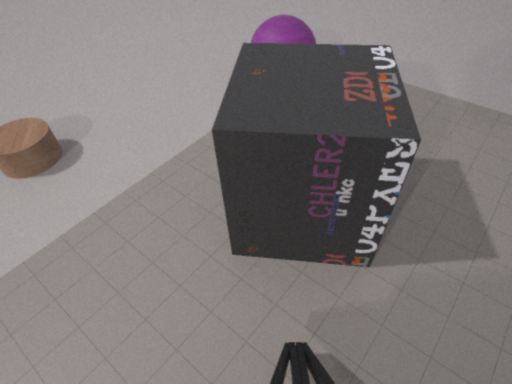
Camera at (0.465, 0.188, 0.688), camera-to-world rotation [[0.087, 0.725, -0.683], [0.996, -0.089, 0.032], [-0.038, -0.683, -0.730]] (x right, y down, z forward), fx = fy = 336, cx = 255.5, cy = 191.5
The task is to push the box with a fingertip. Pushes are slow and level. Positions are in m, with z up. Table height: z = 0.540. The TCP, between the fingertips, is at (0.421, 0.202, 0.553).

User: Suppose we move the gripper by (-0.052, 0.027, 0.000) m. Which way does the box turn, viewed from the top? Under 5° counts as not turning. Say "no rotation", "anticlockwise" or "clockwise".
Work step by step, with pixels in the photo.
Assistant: The push goes from (295, 347) to (333, 231).
In the photo, it goes mostly up.
The center of mass is at (306, 156). Projected to the push's height, it's at (303, 192).
The push's line passes right of the center of mass.
Pushing up, right of the center of mass, turns it counterclockwise.
Answer: anticlockwise

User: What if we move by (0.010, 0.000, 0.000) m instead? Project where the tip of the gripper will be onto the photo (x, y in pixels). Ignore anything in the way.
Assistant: (300, 376)

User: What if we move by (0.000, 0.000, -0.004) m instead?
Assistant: (295, 350)

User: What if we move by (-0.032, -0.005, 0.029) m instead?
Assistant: (273, 236)

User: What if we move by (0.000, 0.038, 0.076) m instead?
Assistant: (483, 211)

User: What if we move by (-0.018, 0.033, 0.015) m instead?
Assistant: (373, 277)
